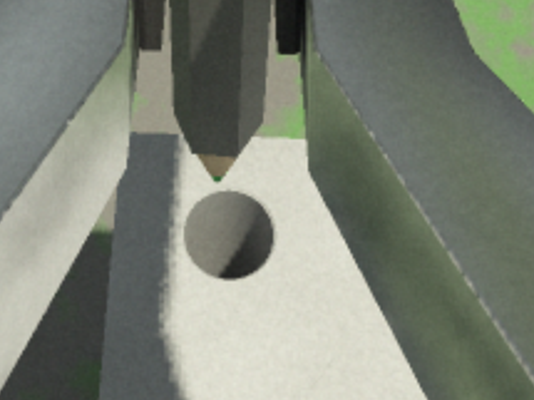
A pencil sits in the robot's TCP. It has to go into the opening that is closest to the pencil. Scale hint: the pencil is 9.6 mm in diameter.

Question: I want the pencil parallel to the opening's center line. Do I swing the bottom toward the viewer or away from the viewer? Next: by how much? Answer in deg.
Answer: 5.0° toward
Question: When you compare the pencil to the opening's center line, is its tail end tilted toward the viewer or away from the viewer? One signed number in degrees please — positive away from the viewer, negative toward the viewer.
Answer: -5.0
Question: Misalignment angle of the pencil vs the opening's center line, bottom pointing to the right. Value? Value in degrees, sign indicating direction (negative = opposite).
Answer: +0.7
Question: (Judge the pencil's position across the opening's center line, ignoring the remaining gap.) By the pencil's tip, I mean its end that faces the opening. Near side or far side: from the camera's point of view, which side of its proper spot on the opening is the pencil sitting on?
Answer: Near side
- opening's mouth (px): [228, 232]
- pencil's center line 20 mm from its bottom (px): [218, 97]
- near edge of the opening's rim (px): [226, 277]
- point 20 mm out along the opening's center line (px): [233, 151]
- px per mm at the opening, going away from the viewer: 7.7
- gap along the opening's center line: 23 mm
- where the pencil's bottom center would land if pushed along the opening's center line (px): [213, 270]
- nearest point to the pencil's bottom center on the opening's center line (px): [234, 139]
